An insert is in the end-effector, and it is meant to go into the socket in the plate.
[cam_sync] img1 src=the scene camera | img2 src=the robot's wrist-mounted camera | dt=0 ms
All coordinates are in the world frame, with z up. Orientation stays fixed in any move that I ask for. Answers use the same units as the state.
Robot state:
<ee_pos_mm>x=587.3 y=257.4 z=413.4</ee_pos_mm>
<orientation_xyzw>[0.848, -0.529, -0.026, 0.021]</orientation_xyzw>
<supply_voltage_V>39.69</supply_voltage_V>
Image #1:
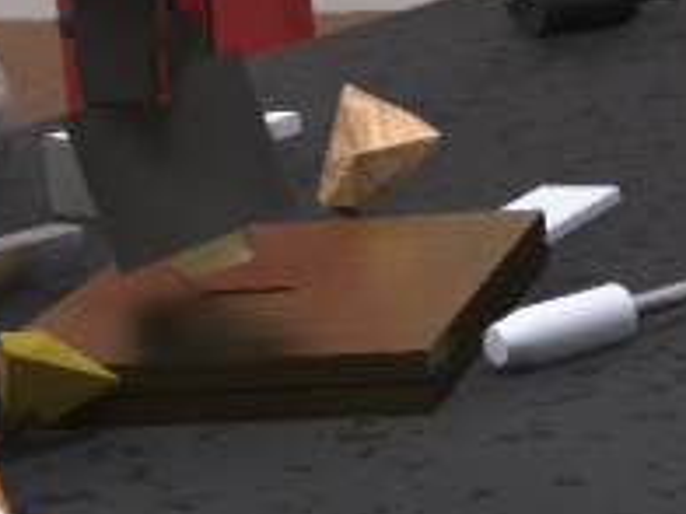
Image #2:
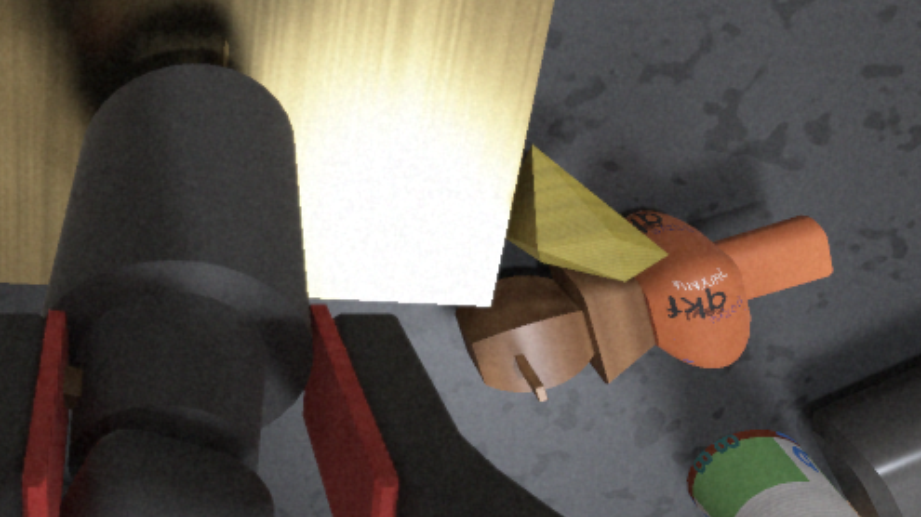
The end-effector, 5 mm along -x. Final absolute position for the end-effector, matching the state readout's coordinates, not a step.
x=582.3 y=257.4 z=413.4
